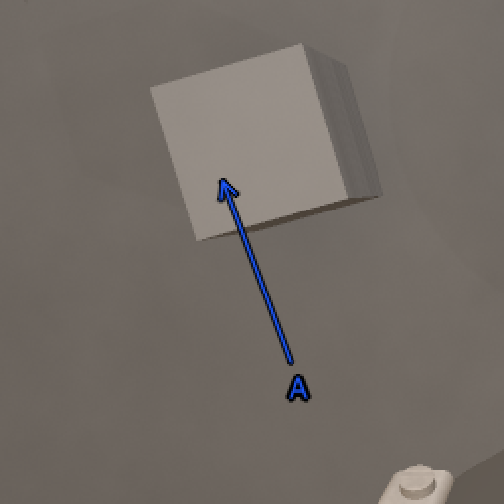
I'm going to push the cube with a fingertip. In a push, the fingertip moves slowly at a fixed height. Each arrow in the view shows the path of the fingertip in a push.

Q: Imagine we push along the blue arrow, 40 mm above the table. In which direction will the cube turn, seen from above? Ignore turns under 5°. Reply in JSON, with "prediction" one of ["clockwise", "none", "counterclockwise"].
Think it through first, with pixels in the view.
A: The push goes from (290, 362) to (223, 181).
In the view, it goes mostly up.
The center of mass is at (277, 146). Projected to the push's height, it's at (258, 144).
The push's line passes left of the center of mass.
Pushing up, left of the center of mass, turns it clockwise.
Answer: {"prediction": "clockwise"}
